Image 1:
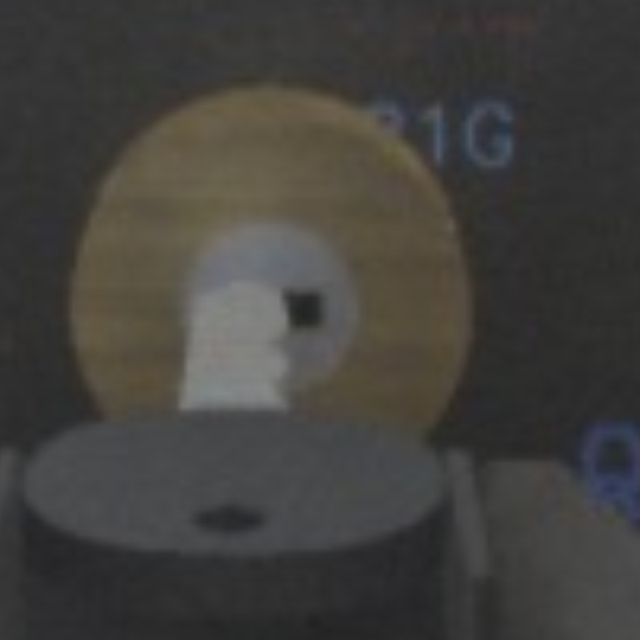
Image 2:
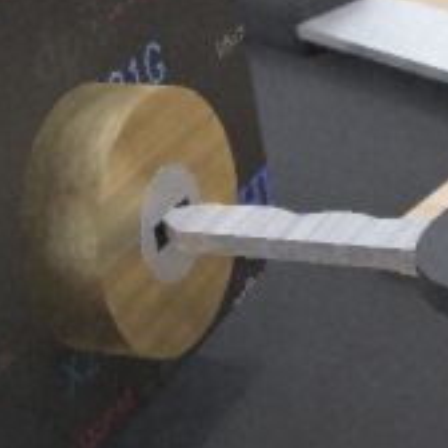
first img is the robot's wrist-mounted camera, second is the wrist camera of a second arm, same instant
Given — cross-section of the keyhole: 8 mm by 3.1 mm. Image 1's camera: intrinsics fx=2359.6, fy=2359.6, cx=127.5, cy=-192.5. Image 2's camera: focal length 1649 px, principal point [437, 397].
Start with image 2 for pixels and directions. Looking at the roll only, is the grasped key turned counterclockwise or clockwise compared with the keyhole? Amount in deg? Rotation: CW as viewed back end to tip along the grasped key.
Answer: 0°
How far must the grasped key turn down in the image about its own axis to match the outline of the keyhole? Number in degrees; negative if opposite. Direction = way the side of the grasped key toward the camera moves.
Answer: 0
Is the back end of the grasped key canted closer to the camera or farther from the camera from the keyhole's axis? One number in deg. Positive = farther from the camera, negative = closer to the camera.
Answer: 0
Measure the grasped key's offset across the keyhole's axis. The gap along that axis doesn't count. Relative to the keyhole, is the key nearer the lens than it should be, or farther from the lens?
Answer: Nearer
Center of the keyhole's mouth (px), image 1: [270, 309]
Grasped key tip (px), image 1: [247, 299]
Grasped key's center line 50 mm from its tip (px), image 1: [230, 551]
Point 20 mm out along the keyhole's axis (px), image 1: [268, 394]
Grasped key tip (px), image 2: [169, 223]
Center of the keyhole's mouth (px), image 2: [172, 223]
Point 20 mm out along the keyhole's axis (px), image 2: [335, 237]
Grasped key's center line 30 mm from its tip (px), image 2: [420, 242]
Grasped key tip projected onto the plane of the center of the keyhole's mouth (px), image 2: [163, 222]
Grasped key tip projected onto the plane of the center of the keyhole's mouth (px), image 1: [247, 296]
